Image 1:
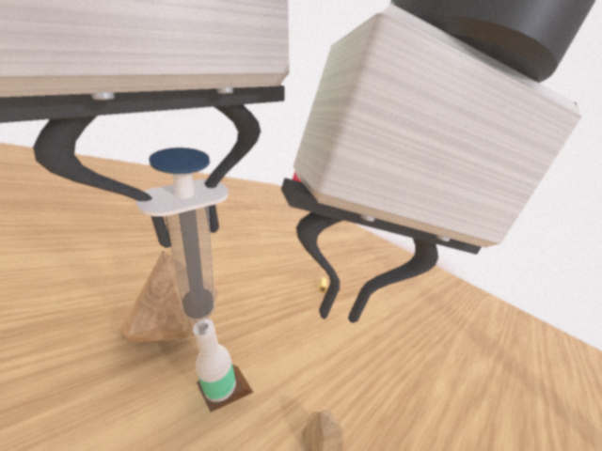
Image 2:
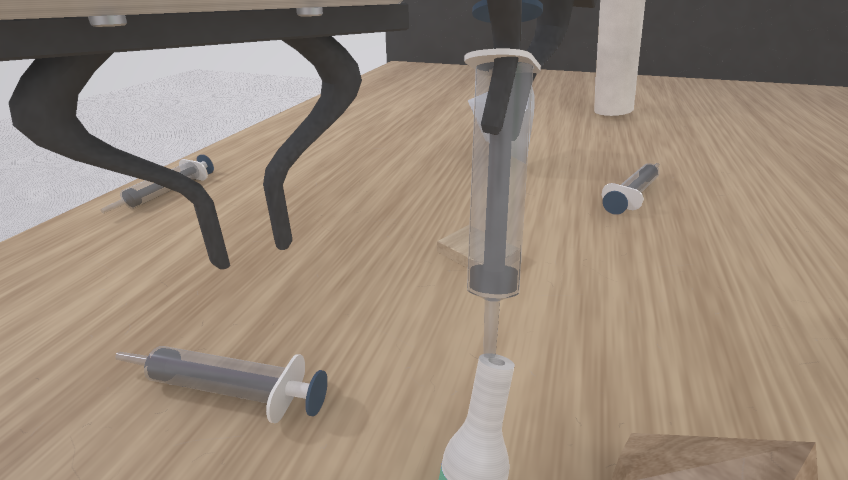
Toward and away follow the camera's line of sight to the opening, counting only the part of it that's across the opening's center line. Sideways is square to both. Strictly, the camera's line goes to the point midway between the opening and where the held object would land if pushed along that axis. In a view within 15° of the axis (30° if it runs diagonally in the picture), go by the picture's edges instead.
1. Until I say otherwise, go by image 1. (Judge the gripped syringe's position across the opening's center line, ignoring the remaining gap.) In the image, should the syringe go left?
No
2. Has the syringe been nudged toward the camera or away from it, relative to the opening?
Toward it
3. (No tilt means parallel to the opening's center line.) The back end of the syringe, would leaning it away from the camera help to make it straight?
Yes
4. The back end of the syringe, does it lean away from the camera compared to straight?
No
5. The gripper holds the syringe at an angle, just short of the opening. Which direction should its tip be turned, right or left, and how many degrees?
Right, 5 degrees
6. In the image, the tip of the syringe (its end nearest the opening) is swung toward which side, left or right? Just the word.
left
